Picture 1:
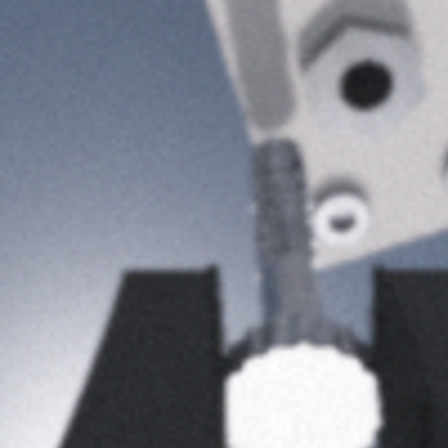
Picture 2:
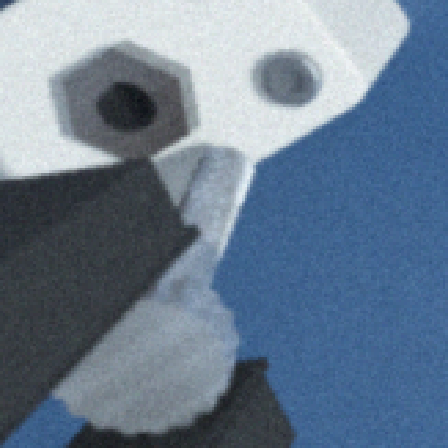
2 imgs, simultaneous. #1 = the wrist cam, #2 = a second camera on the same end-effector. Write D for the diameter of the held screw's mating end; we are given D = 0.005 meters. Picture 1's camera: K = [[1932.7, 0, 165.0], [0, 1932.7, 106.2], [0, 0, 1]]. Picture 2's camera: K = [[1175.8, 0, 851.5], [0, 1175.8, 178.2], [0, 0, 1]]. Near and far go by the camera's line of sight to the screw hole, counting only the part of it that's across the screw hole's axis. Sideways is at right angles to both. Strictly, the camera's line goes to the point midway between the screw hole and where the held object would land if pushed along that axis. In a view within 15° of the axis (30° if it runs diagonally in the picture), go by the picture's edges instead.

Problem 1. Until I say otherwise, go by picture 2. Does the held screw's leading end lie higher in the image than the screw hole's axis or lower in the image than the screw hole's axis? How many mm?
6.5 mm lower

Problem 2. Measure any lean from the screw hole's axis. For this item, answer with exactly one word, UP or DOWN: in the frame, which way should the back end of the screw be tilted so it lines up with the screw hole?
UP

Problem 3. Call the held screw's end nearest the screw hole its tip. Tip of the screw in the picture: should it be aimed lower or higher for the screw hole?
lower
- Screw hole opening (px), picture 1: (366, 85)
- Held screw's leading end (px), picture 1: (277, 157)
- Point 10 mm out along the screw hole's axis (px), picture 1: (388, 136)
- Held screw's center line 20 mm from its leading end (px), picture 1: (289, 290)
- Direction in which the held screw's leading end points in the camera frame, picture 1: [0.00, -0.52, 0.85]
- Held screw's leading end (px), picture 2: (226, 167)
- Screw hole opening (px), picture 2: (126, 108)
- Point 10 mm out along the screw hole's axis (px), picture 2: (81, 143)
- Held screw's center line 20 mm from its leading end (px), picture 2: (182, 267)
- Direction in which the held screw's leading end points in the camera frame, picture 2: [-0.27, -0.43, 0.86]
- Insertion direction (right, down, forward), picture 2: [-0.17, -0.37, 0.92]
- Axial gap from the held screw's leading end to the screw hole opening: 0.5 mm
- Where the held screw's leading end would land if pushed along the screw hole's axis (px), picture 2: (228, 166)
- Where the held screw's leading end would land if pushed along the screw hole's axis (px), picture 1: (276, 155)

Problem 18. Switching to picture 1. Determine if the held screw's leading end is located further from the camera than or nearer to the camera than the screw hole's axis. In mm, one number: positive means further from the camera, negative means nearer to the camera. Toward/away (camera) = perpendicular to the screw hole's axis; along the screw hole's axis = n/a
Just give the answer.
3.4

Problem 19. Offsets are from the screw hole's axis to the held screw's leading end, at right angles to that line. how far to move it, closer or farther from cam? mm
closer, 3.4 mm
